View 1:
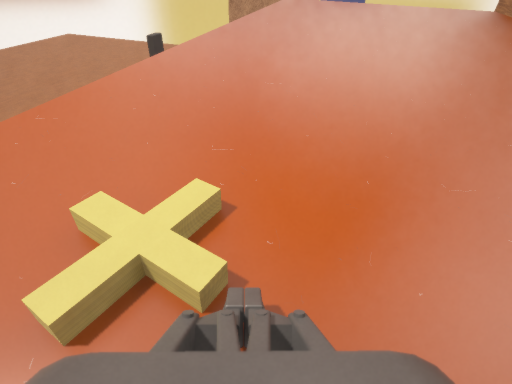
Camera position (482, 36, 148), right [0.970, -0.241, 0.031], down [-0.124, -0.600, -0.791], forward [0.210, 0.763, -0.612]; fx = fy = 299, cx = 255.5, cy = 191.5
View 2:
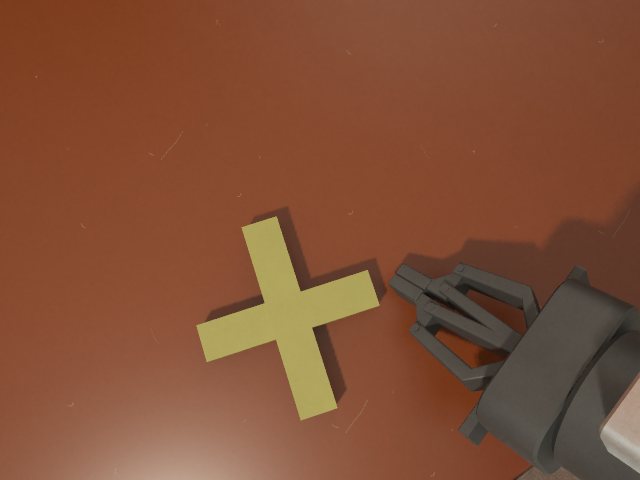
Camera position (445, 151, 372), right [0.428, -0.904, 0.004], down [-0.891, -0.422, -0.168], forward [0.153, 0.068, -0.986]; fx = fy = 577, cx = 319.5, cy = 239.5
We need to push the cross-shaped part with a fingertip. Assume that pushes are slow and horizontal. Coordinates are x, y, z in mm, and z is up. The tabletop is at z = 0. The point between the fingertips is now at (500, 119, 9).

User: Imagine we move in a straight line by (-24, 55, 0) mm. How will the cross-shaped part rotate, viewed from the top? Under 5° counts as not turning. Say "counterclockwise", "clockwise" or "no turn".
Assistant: counterclockwise
